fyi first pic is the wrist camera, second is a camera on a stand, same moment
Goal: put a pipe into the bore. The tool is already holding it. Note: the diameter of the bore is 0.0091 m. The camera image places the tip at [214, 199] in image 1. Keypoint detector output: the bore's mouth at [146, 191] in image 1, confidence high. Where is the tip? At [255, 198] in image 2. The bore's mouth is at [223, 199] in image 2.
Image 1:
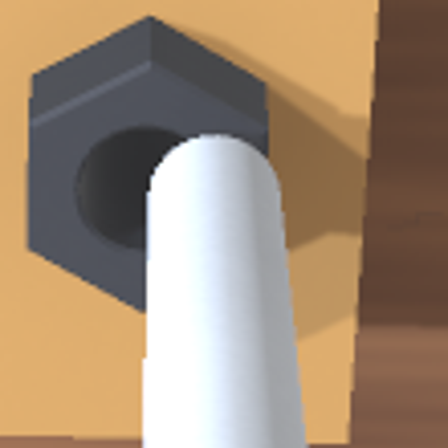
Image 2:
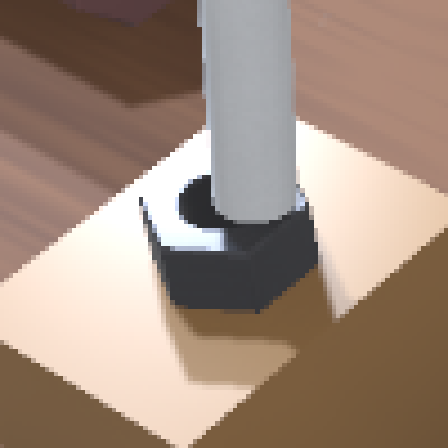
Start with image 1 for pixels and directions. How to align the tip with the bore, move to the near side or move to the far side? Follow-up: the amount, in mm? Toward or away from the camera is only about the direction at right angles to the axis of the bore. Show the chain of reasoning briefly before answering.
Image 1: tip at [214, 199], bore at [146, 191]
Image 2: tip at [255, 198], bore at [223, 199]
Let g be the gap along the axis, d the offset away from image 1's camera, and s the offset to the right in image 1
s ≈ 4.6 mm
In image 1 it looks 0.6 mm out along the axis: 0.42 g + 0.91 d - 0.02 s = 0.6
In image 2 it looks -0.5 mm out along the axis: 0.76 g - 0.43 d - 0.49 s = -0.5
Solving: g = 2.2 mm, d = -0.2 mm
Final answer: Far side, 0.2 mm
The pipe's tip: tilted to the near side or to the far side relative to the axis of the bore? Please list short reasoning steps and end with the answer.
If it were straight, the pipe would be seen about 25° from end-on
It's seen about 15° from end-on
Its back end leans 25 - 15 = 10° to the near side, so its tip points to the far side
Final answer: Far side
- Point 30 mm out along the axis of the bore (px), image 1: [148, 399]
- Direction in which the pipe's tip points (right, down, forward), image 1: [0.00, -0.40, 0.92]
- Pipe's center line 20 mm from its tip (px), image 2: [246, 30]
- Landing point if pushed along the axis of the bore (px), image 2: [258, 213]
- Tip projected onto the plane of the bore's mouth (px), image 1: [214, 186]
